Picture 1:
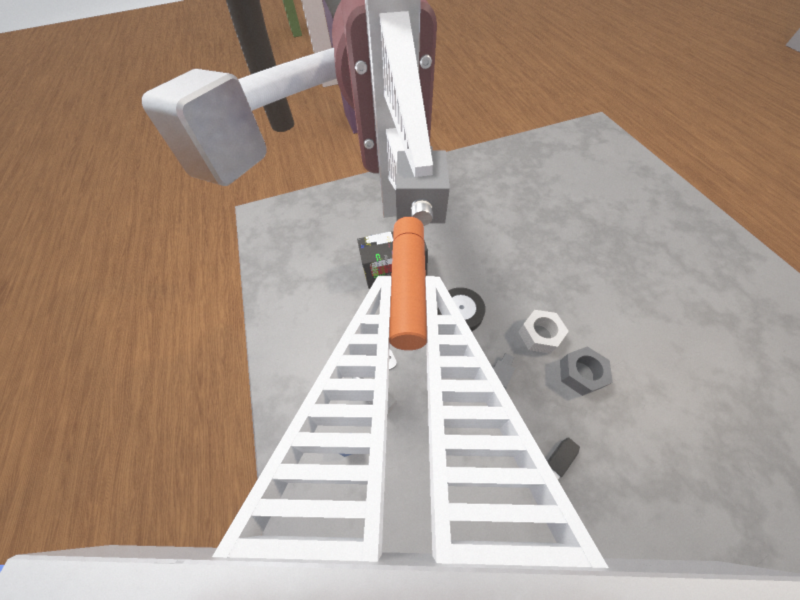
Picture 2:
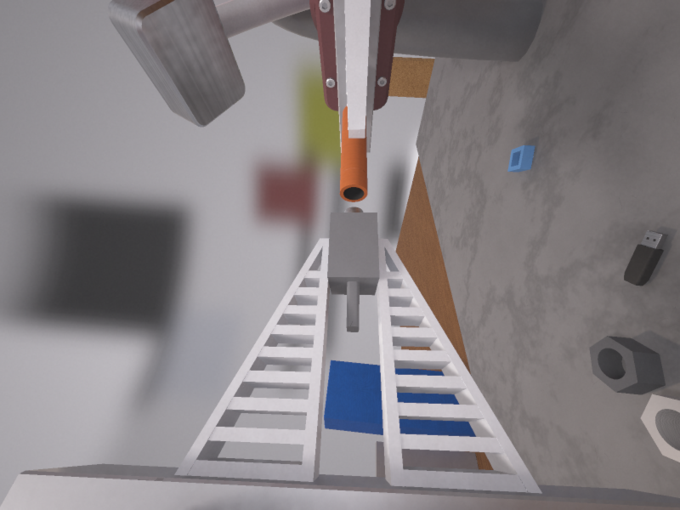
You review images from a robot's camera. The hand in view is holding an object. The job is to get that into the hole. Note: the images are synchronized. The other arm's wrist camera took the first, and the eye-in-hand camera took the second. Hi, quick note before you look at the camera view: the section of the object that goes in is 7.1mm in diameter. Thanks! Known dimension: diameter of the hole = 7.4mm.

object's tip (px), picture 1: (422, 218)
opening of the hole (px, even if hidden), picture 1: (408, 228)
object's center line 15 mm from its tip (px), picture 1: (421, 190)
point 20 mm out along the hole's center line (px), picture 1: (408, 190)
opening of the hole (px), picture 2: (353, 193)
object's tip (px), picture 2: (353, 212)
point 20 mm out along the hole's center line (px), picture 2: (353, 243)
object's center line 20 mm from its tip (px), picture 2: (353, 263)
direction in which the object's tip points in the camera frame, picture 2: [0.03, -0.91, 0.42]
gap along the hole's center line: 5 mm
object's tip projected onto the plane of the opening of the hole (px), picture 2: (353, 201)
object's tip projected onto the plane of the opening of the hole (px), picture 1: (422, 228)
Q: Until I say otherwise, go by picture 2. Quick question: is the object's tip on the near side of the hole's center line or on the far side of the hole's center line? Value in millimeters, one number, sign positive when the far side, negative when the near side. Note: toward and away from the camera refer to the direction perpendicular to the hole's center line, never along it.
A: 4
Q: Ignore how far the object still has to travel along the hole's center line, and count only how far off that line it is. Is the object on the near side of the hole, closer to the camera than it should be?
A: No
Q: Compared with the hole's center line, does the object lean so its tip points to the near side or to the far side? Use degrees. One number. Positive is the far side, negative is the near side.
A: 0
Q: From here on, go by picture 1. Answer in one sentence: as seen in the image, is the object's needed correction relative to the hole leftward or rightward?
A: Its needed correction is leftward.
